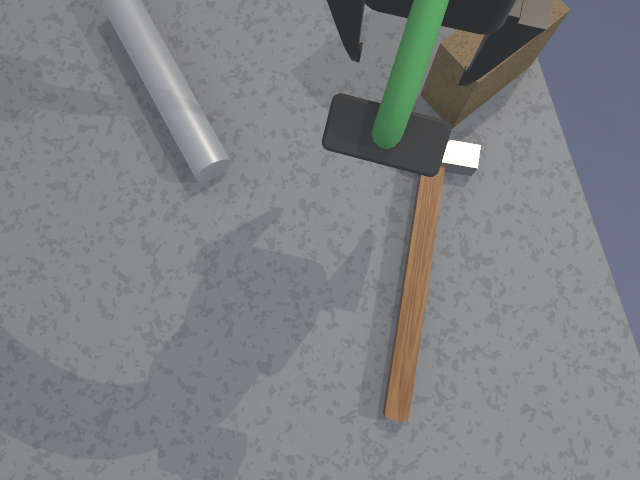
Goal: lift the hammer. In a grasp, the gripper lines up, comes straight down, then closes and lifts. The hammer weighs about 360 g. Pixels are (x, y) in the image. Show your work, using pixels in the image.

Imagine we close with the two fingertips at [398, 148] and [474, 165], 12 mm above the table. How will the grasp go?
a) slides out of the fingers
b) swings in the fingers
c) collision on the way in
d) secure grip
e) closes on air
Way in: a finger hits the hammer at [479, 158].
Answer: c
